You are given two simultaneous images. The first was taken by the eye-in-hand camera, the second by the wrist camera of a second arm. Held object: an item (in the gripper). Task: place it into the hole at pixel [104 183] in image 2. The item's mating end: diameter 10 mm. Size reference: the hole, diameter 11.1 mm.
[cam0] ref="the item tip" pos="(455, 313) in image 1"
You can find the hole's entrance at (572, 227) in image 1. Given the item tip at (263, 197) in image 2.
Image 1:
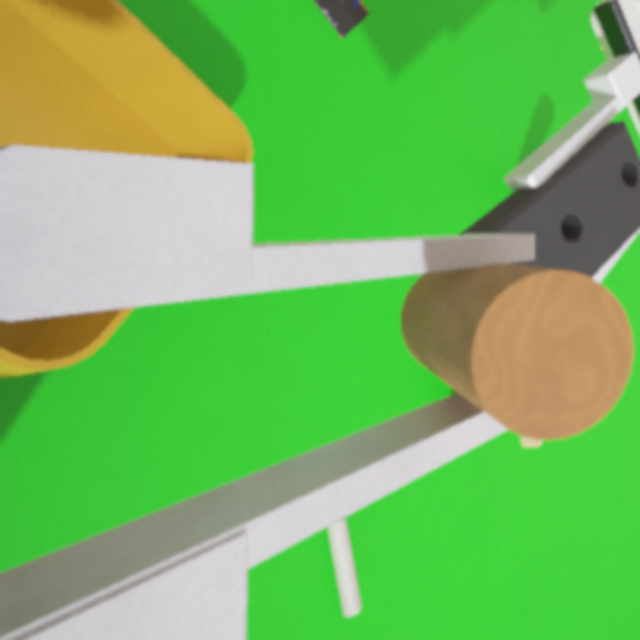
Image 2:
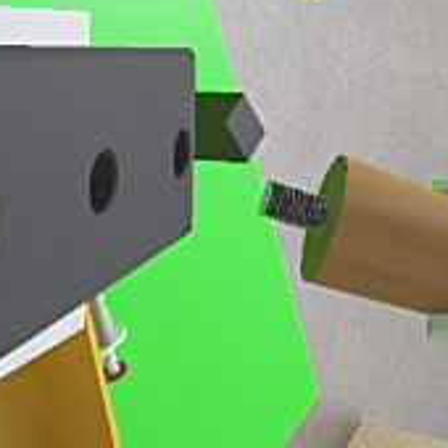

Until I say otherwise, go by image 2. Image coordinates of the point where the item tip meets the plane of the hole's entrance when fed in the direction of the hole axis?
(212, 193)
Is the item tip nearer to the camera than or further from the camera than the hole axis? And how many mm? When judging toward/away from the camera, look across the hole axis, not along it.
65.2 mm further
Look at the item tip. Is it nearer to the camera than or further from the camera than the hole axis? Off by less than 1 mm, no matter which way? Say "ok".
further
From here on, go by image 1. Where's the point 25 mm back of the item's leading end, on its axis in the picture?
(467, 318)
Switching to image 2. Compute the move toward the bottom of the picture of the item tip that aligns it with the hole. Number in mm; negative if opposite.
-0.8
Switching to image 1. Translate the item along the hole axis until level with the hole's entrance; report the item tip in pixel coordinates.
(431, 310)
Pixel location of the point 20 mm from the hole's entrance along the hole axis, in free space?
(609, 228)
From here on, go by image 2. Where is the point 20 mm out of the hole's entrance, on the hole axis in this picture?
(212, 189)
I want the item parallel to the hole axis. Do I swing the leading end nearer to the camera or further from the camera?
further
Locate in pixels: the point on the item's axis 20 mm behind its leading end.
(338, 221)
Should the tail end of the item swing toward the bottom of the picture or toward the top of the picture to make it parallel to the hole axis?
up
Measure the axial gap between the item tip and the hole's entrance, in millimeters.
13.5
